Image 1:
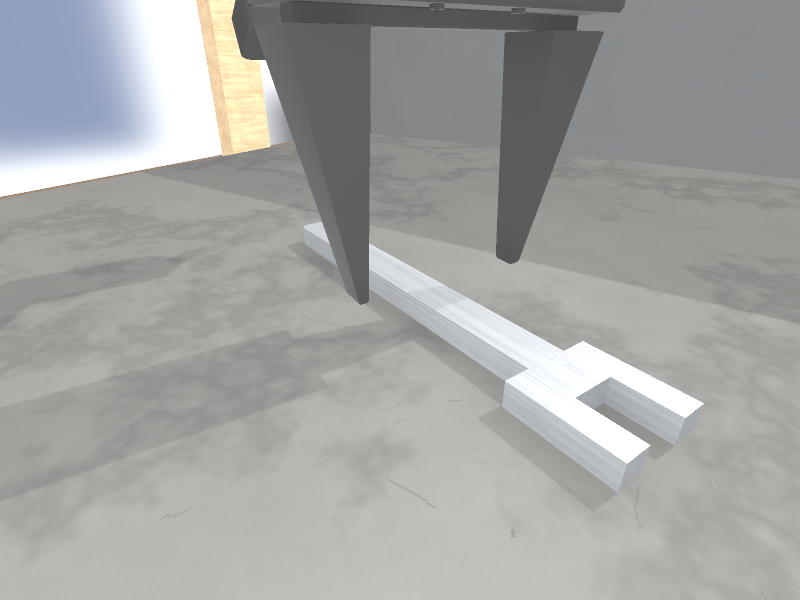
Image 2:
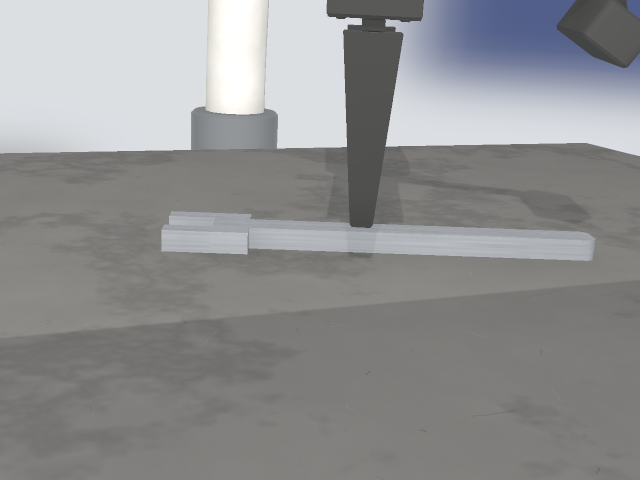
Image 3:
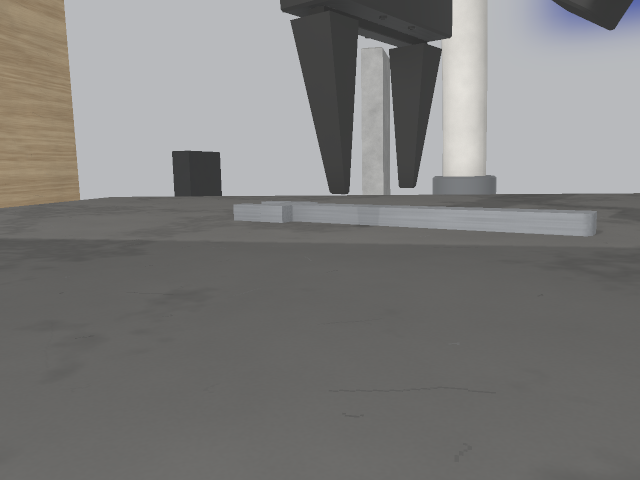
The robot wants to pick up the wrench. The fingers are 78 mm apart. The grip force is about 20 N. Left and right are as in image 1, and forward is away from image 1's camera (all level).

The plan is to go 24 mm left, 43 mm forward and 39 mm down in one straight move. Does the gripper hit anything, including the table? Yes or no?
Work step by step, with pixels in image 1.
Path of the gripper's tip: (438, 278) to (388, 308)
Height above the table: 22 mm to -17 mm
After 36 mm, a finger hits the table at (461, 277).
Answer: Yes
